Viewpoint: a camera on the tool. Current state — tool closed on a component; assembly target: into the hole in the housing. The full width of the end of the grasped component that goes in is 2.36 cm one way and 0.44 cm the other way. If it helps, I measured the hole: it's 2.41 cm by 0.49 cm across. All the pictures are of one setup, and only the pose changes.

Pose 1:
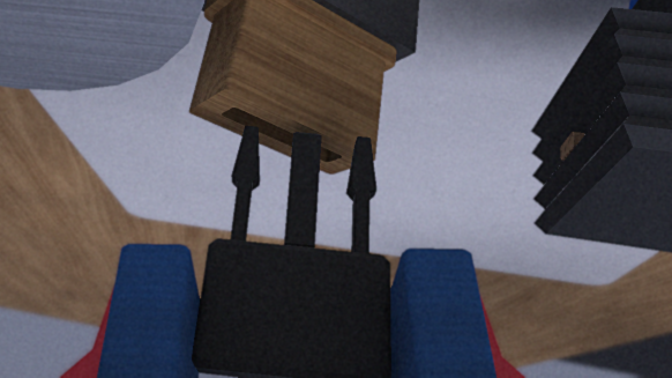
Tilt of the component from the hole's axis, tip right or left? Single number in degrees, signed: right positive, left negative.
-4

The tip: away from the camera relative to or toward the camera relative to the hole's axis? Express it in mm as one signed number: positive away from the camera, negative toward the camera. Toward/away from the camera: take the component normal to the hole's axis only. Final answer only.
-5.0

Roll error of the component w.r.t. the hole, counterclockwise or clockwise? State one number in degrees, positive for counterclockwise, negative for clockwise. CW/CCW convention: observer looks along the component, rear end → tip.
33

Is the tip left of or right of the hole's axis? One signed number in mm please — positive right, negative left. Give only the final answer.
4.0
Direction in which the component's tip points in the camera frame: [0.09, -0.83, 0.55]

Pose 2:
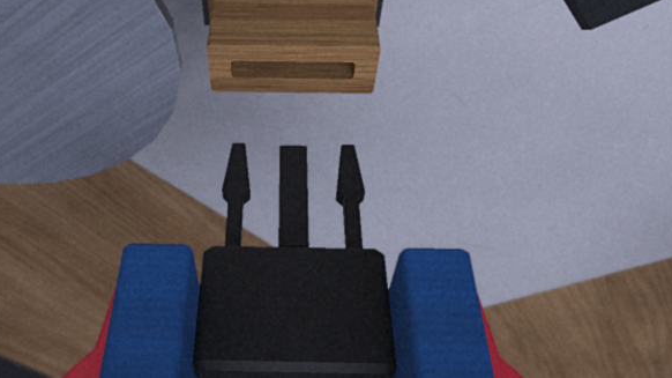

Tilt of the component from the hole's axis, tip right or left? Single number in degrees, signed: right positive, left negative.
0

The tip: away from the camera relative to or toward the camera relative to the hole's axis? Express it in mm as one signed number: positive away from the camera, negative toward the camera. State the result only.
0.0

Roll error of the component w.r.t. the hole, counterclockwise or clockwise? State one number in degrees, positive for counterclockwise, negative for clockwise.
0

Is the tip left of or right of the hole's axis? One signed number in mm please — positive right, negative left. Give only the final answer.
0.0
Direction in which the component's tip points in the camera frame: [0.02, -0.73, 0.68]

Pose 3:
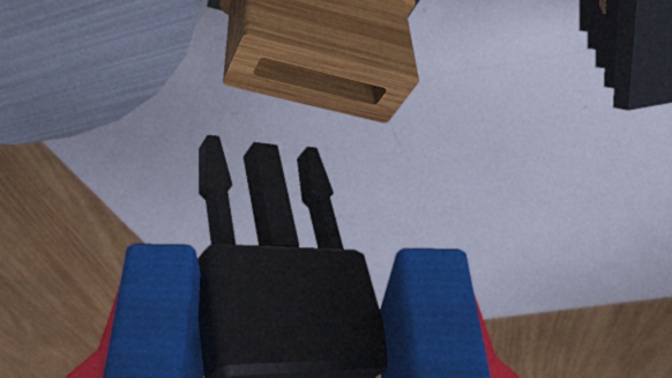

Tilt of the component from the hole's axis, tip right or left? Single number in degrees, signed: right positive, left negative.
-11

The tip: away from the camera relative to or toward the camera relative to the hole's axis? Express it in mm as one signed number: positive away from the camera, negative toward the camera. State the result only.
5.6

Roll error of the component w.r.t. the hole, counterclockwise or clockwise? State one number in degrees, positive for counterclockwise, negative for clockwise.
-6

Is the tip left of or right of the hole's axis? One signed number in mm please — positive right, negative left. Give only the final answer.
-10.7
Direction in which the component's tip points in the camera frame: [-0.18, -0.75, 0.64]

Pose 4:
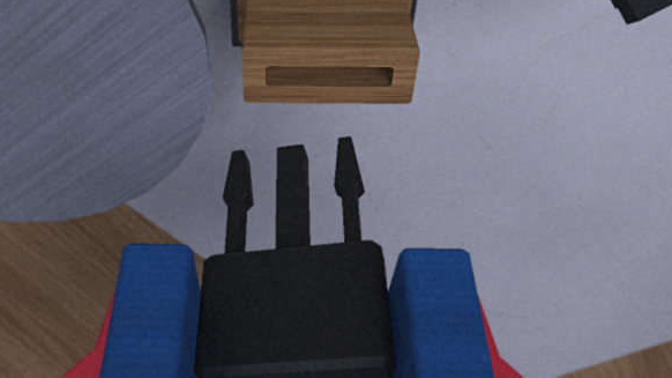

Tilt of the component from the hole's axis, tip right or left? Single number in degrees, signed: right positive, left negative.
1

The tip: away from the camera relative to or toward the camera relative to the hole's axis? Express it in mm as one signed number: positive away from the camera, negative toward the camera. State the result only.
3.8

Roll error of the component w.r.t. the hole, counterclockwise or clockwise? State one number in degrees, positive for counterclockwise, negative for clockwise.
13

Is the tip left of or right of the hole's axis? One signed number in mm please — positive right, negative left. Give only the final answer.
-7.3
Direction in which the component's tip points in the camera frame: [0.02, -0.73, 0.68]

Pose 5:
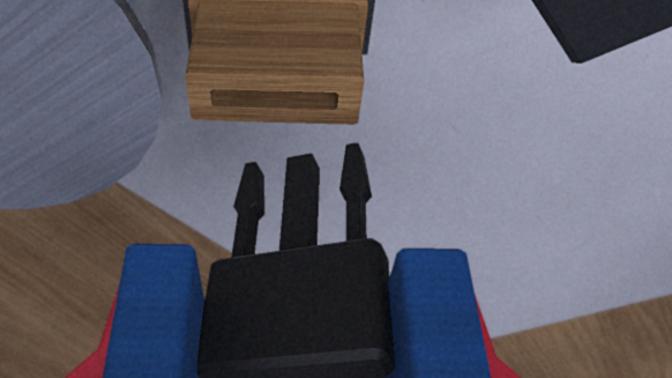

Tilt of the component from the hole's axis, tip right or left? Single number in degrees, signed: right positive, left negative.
3

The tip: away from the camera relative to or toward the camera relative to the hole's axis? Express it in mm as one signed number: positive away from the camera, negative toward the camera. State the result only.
2.0

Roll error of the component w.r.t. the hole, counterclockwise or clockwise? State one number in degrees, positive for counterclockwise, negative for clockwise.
21

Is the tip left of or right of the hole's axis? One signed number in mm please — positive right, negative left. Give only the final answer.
5.6
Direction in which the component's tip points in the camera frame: [0.08, -0.66, 0.75]

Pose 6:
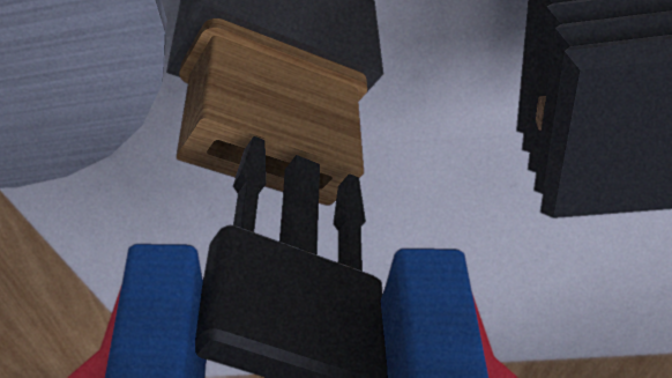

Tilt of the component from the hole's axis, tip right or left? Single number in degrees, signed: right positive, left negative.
3

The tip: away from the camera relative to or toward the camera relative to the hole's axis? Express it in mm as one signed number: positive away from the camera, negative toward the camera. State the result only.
-3.0

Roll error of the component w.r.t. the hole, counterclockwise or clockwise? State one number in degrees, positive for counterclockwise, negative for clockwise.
1

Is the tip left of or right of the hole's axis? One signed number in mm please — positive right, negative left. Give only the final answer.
5.7
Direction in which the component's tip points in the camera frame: [0.08, -0.63, 0.77]

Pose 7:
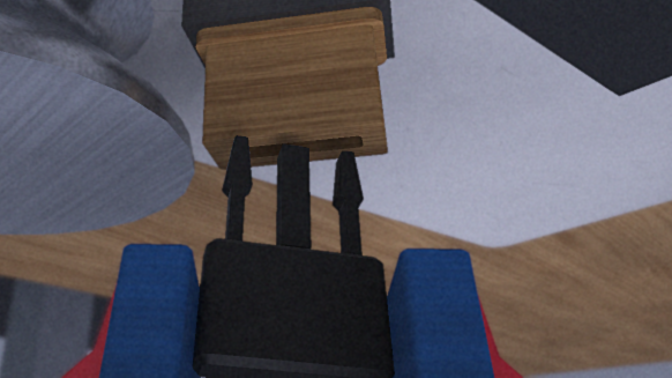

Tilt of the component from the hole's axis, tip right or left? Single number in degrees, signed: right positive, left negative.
2

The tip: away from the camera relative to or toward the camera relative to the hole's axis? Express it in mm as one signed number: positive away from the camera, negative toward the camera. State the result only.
-5.1

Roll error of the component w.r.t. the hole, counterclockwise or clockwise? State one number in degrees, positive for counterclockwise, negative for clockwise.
-23

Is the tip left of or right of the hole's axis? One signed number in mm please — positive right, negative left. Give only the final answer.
-0.7
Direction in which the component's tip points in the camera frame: [0.02, -0.73, 0.68]

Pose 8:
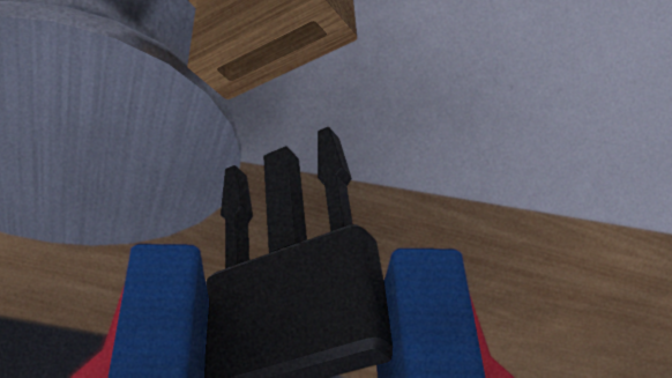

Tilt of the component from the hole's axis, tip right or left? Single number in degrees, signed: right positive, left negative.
-4

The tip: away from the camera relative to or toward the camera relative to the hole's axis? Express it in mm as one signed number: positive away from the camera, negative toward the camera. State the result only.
1.8

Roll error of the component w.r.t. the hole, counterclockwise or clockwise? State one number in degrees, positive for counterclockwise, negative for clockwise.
-5

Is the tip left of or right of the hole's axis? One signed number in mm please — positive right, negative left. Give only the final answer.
2.4
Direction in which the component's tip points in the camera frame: [-0.05, -0.70, 0.71]
